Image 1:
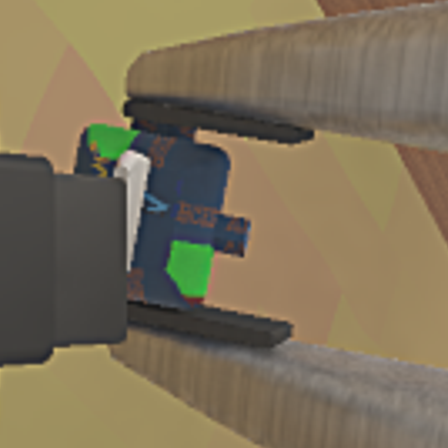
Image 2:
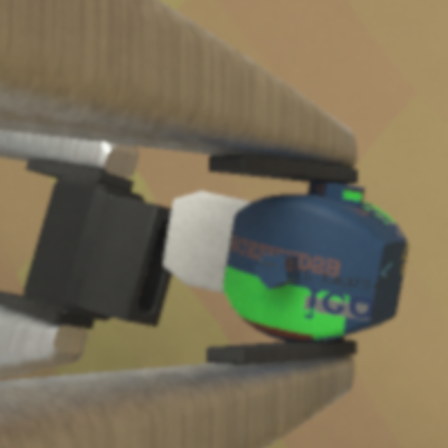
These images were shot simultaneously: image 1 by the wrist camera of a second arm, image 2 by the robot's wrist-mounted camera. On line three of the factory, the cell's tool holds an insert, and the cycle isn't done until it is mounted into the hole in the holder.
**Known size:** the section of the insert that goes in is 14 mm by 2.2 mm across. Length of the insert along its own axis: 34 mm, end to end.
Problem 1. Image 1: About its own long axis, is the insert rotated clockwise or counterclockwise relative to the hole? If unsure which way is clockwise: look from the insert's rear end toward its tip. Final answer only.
Counterclockwise
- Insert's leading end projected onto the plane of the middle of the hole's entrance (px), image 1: [107, 212]
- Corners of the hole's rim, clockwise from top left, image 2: [163, 218], [178, 222], [152, 314], [137, 311]
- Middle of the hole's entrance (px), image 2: [157, 266]
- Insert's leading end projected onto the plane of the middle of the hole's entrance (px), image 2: [166, 232]
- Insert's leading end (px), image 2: [171, 233]
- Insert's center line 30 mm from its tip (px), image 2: [361, 275]
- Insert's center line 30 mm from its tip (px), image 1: [151, 217]
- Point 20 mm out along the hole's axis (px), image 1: [207, 261]

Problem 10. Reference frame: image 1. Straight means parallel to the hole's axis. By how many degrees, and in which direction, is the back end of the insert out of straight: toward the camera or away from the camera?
27°, away from the camera

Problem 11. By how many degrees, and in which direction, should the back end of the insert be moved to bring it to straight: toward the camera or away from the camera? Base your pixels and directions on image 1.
27°, toward the camera

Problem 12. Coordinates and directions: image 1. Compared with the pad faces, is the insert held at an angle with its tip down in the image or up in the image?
Up
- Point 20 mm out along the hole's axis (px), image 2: [240, 286]
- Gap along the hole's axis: 1.2 mm
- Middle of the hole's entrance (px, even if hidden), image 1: [106, 260]
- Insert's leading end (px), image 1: [113, 212]
